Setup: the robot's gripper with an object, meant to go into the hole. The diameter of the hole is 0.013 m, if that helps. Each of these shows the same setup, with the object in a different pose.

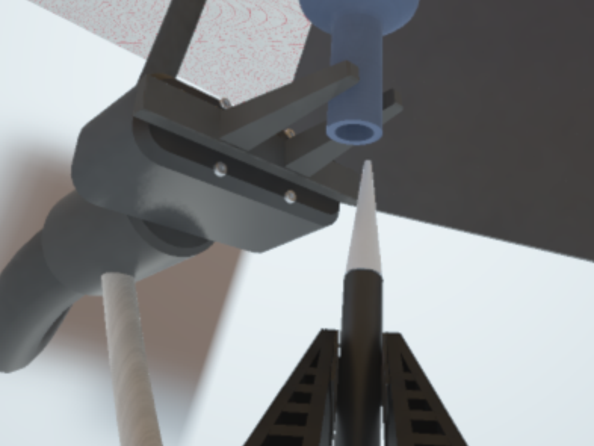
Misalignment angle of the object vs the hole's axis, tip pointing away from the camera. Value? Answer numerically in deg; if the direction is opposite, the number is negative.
+9.0
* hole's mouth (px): x=354, y=132
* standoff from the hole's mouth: 0.0025 m

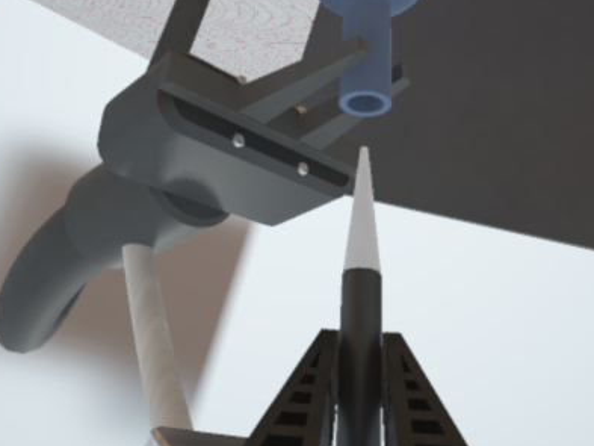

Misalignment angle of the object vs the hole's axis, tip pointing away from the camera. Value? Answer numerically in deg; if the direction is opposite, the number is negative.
0.0
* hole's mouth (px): x=365, y=104
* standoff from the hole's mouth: 0.0170 m

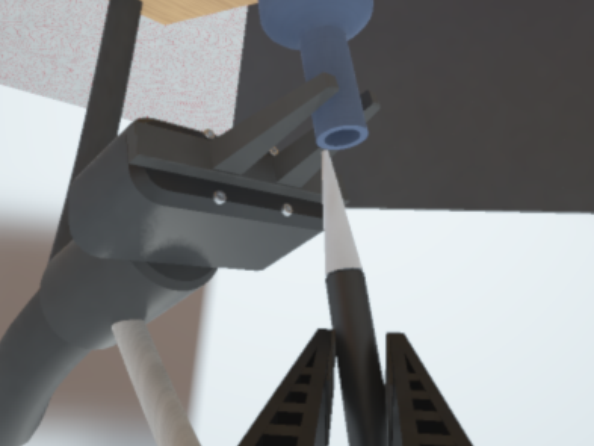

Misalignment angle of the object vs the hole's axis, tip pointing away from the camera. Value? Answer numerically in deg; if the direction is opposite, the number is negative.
+1.4
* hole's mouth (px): x=342, y=137
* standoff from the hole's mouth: 0.0056 m

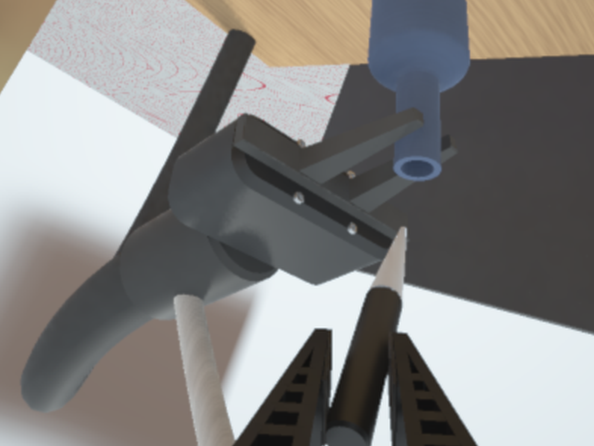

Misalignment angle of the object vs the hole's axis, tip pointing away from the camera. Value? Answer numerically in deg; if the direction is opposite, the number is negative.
+31.4
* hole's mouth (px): x=417, y=168
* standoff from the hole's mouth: 0.0221 m
